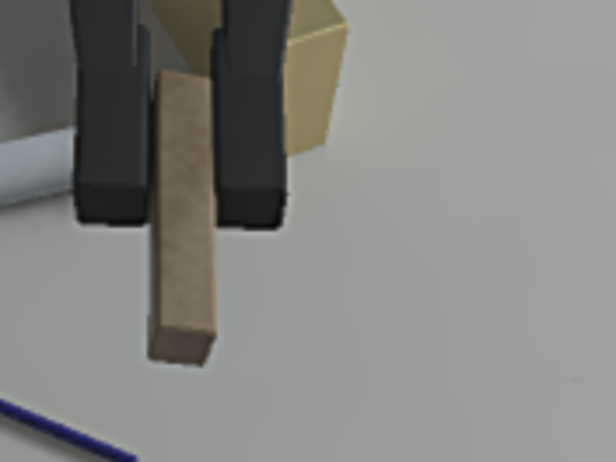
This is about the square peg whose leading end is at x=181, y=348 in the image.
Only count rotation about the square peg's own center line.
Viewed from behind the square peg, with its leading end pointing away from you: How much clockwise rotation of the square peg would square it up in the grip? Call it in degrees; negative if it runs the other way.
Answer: +10
